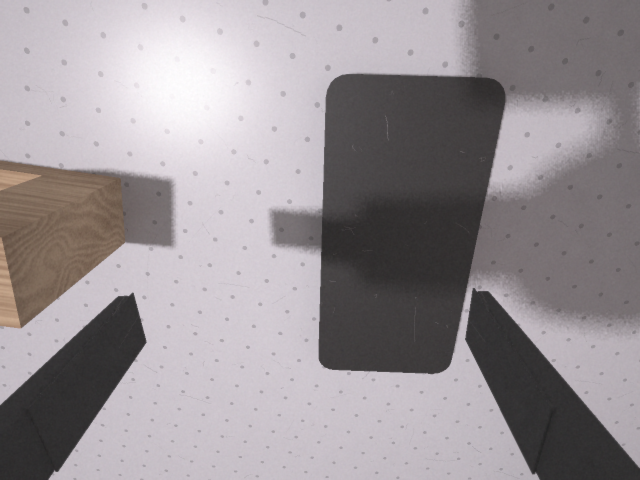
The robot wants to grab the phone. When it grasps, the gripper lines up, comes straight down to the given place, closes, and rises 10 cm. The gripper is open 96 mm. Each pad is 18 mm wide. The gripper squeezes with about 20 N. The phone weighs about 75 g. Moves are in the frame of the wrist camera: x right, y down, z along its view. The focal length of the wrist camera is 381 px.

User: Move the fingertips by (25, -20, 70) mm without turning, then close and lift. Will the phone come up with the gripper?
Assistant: No.
